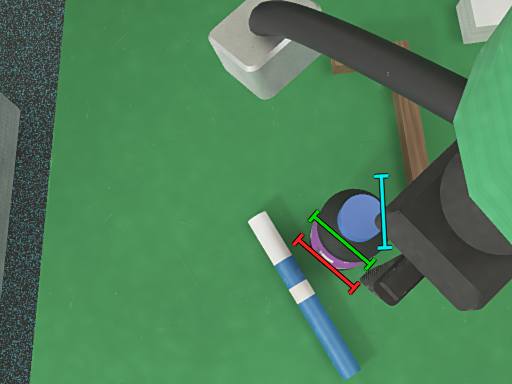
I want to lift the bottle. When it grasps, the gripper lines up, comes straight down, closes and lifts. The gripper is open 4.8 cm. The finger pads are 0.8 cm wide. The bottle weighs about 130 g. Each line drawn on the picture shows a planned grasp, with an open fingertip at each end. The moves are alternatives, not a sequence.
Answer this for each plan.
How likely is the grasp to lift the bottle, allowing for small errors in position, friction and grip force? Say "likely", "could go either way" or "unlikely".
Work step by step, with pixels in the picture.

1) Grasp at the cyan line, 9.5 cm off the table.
Open fingertips: (381, 176) and (384, 247)
Way in: clear.
The fingers overlap it by 2.4 cm from their tips.
They meet a corner or a slope.
That's too steep for friction to hold.
Answer: unlikely

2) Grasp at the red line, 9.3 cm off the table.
Open fingertips: (298, 239) and (354, 287)
Way in: clear.
Between the pads: nothing. They close 1.2 cm to the side of it.
Answer: unlikely
